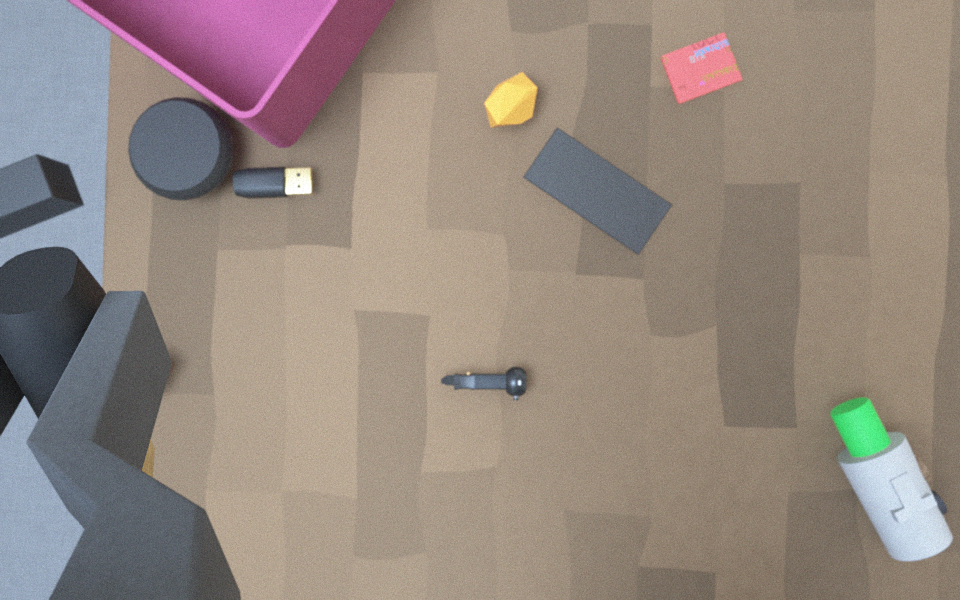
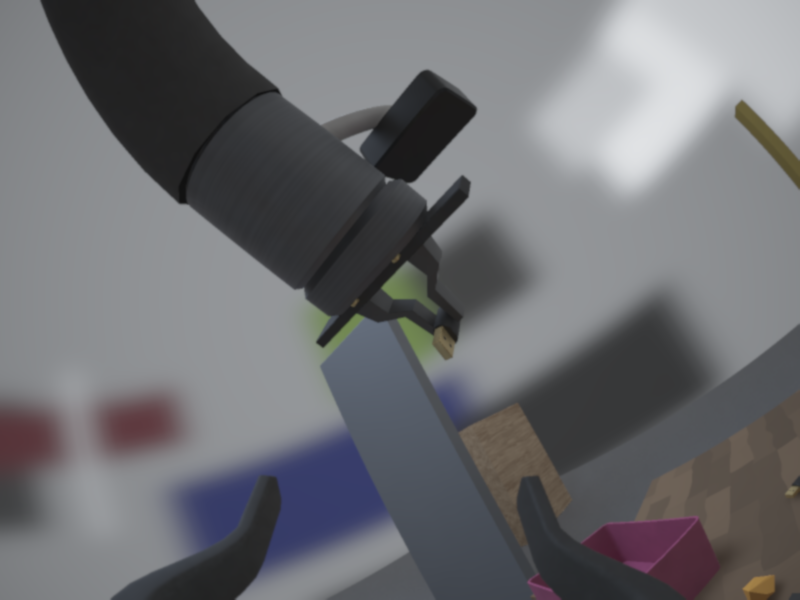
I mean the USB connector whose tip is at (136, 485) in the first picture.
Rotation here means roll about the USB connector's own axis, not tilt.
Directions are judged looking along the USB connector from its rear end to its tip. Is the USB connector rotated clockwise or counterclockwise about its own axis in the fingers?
Counterclockwise

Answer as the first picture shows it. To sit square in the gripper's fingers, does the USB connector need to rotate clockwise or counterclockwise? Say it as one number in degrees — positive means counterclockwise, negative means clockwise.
-15
